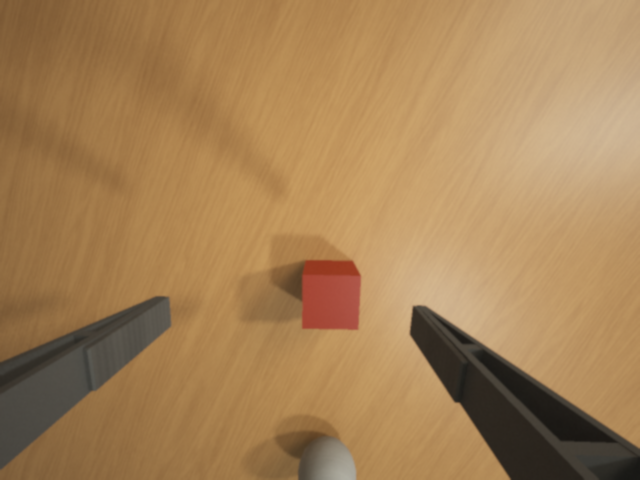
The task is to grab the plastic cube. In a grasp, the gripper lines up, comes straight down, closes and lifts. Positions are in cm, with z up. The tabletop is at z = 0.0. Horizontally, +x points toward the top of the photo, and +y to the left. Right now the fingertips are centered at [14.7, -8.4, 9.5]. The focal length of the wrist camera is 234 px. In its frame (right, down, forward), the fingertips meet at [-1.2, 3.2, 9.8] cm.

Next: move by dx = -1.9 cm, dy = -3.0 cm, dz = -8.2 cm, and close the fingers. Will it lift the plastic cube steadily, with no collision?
Yes

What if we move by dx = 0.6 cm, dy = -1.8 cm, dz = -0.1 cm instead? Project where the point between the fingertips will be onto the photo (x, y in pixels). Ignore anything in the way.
[334, 299]

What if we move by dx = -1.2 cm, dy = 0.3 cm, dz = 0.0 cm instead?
[286, 340]

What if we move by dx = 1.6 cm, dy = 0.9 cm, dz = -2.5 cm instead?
[279, 262]

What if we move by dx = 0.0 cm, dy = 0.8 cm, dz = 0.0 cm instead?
[273, 315]

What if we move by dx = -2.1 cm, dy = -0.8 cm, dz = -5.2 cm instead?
[313, 305]

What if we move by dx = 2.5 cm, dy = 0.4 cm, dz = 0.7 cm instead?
[276, 262]
